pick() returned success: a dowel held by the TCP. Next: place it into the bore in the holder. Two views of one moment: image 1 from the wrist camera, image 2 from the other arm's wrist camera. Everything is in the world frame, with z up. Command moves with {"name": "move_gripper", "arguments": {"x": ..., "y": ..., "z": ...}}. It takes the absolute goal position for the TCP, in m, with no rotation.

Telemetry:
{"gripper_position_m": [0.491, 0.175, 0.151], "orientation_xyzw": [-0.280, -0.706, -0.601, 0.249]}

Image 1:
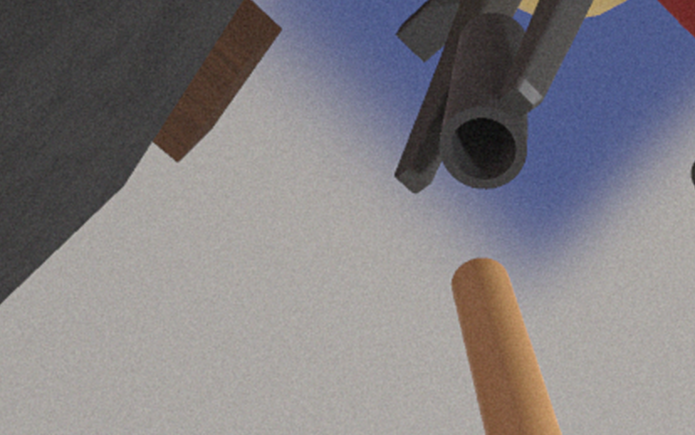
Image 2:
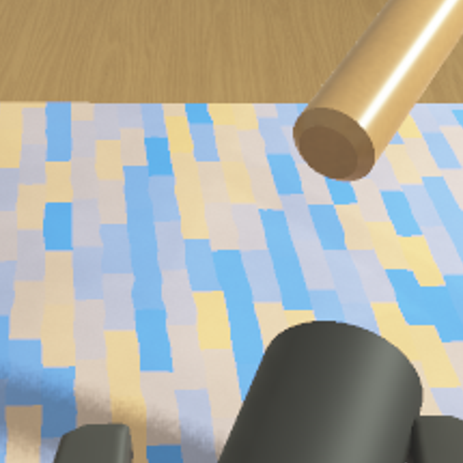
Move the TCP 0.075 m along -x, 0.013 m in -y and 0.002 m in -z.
{"name": "move_gripper", "arguments": {"x": 0.416, "y": 0.162, "z": 0.149}}
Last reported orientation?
[-0.280, -0.706, -0.601, 0.249]
